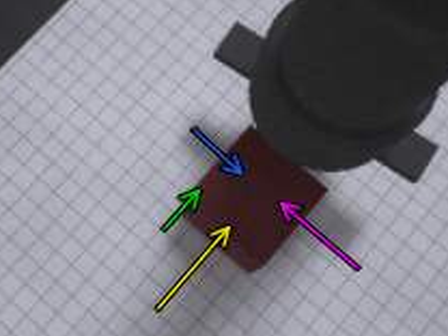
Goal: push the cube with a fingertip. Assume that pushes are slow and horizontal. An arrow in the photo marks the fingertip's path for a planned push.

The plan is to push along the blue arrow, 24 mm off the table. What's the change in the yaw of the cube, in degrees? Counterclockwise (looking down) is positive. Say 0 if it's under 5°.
-13
